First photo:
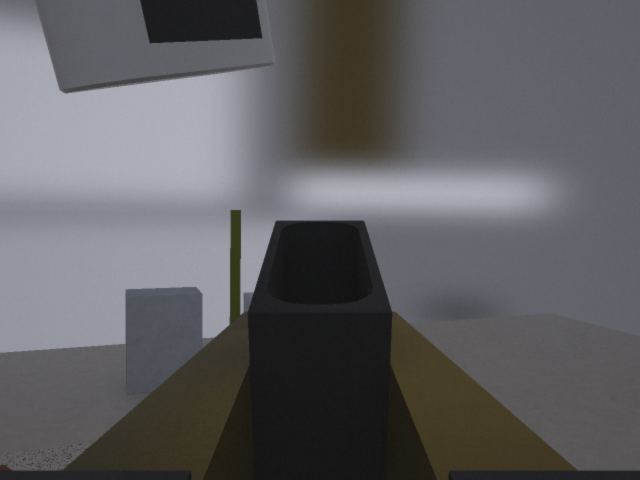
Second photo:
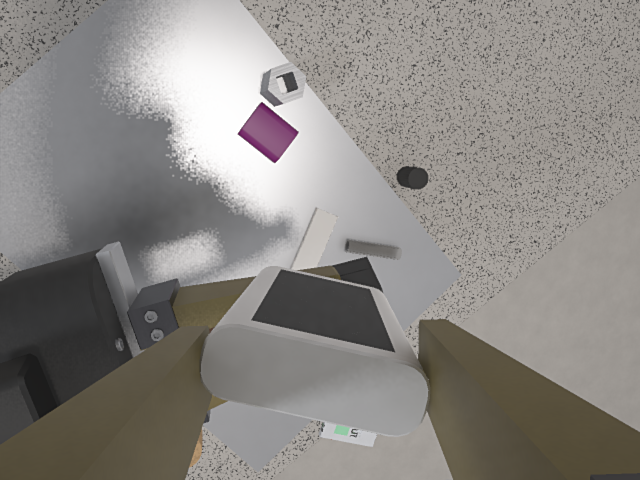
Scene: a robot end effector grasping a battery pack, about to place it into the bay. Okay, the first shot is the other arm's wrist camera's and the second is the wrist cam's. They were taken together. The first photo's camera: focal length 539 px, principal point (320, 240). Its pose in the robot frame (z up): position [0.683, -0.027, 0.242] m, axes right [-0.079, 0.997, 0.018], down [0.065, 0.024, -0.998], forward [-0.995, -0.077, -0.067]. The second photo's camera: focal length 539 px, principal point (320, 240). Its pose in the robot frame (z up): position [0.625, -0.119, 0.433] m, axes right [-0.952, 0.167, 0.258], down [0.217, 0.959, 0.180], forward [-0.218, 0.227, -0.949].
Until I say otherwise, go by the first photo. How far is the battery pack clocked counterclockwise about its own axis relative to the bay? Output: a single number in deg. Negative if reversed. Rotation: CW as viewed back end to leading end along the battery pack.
-27
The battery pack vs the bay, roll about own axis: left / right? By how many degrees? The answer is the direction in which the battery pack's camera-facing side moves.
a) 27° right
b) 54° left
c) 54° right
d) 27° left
d
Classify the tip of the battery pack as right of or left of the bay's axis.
Left
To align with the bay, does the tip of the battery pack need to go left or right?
Right
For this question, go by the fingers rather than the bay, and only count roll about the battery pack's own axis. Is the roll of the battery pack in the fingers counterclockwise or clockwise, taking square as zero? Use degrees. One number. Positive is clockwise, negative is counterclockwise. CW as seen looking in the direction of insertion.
14
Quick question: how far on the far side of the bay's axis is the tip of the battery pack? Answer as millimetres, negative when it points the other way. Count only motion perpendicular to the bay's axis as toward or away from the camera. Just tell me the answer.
4.8
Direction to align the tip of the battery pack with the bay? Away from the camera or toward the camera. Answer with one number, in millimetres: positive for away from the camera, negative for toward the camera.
-4.8
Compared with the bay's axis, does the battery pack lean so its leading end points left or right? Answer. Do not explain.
Right
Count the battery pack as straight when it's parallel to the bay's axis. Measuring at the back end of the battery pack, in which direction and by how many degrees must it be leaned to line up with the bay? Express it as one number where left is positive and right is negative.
-8°
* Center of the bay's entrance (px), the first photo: (319, 254)
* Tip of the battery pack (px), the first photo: (184, 77)
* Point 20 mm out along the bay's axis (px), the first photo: (319, 147)
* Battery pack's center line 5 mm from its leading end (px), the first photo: (178, 47)
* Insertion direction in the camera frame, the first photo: [0.00, 0.96, 0.29]
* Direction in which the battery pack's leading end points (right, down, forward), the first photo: [0.14, 0.94, 0.31]
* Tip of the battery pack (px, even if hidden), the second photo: (320, 298)
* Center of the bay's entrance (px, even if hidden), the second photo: (327, 327)
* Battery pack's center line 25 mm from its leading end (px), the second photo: (319, 316)
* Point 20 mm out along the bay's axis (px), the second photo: (329, 348)
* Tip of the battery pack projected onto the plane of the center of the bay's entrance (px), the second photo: (317, 272)
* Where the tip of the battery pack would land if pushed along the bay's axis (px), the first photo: (196, 250)
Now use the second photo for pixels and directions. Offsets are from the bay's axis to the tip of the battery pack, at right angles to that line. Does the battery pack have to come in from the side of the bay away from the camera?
No
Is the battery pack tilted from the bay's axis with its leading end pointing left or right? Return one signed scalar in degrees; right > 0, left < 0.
2
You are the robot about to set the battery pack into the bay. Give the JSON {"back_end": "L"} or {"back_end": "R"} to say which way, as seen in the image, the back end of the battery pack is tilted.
{"back_end": "L"}
